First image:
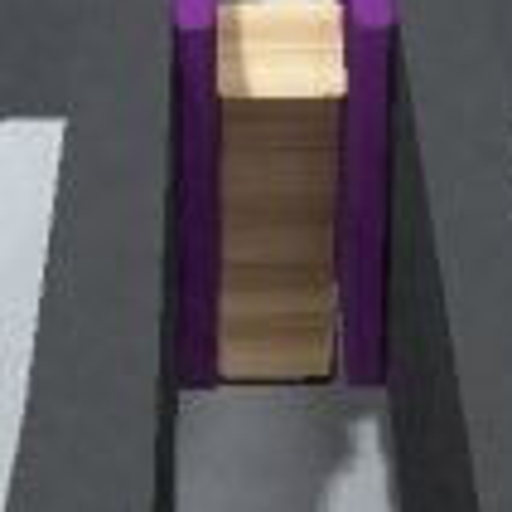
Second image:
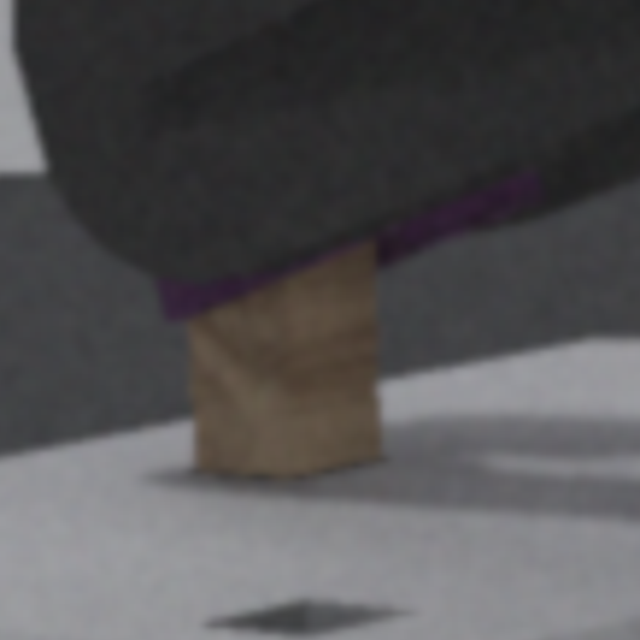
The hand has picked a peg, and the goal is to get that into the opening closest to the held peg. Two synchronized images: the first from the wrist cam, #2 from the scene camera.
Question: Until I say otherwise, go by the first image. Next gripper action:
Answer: It's lined up and straight, so guide it straight in.

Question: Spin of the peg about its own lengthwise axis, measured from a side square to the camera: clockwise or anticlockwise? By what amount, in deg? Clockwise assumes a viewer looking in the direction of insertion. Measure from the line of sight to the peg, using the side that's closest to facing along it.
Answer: 2 deg anticlockwise

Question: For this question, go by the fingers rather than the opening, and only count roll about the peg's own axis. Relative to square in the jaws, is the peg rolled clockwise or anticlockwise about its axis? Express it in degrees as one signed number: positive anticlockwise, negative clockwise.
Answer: 0

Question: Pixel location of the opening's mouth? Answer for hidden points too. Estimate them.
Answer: (274, 330)

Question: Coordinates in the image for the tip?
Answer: (274, 328)

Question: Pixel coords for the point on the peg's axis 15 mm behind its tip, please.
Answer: (277, 180)

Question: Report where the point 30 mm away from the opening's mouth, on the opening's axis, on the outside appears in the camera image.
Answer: (281, 10)

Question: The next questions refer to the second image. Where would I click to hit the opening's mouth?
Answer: (288, 465)

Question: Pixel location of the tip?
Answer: (288, 462)

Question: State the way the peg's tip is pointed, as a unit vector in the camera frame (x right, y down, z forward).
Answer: [0.08, 0.96, 0.27]

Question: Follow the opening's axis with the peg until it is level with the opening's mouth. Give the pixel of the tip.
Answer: (288, 465)

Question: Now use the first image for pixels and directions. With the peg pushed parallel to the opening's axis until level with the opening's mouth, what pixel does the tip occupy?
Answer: (274, 330)
